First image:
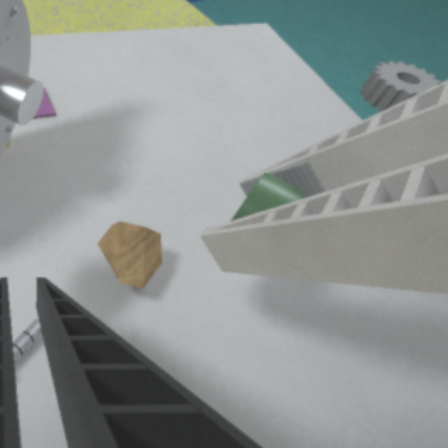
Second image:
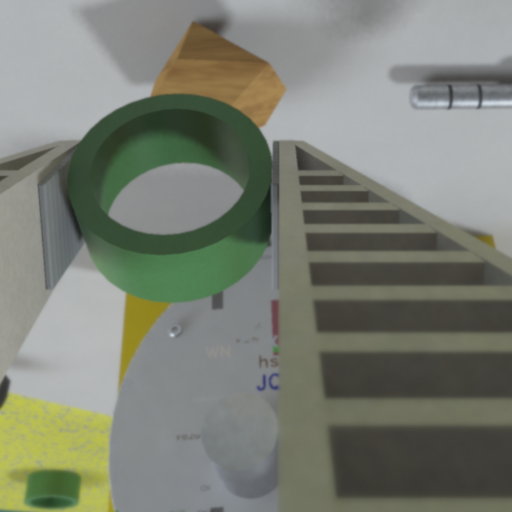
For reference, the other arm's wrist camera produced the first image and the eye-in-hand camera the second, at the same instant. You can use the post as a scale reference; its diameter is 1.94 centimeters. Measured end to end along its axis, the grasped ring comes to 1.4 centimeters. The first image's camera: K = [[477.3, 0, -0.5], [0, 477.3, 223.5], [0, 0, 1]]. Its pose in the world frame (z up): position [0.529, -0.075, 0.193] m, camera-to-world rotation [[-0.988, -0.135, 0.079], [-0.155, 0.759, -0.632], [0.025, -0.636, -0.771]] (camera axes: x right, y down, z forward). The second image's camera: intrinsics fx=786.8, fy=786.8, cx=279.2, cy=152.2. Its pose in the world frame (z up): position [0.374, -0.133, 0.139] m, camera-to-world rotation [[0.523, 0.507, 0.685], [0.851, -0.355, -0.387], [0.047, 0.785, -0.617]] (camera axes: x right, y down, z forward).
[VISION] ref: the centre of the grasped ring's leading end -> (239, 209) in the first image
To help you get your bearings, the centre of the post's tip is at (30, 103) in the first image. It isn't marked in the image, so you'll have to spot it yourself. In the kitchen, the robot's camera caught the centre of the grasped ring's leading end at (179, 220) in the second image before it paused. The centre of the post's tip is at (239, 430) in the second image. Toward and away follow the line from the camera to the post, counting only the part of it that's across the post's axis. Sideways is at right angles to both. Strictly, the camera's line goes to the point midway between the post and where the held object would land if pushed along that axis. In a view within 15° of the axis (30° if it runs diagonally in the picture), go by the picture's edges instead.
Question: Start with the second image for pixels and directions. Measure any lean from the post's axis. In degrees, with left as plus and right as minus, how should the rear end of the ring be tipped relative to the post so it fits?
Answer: +5.4°
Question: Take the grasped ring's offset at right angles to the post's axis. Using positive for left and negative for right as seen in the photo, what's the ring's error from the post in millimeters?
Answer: -3.4 mm
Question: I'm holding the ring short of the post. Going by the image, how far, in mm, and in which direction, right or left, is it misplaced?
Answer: 3.4 mm, right
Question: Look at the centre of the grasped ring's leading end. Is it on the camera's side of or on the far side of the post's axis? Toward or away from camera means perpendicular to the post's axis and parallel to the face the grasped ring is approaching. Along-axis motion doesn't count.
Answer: far side
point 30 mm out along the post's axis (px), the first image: (94, 131)
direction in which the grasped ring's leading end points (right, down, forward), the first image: [-0.76, -0.52, 0.39]
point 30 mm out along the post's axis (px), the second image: (221, 384)
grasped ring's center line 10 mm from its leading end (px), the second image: (173, 183)
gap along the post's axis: 90.4 mm
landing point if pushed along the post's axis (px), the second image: (248, 414)
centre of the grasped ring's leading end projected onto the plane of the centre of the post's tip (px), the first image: (27, 113)
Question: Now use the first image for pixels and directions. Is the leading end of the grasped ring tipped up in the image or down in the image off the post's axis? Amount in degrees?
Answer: 4.2° up
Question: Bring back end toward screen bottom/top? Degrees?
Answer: Toward screen top, 4.2°
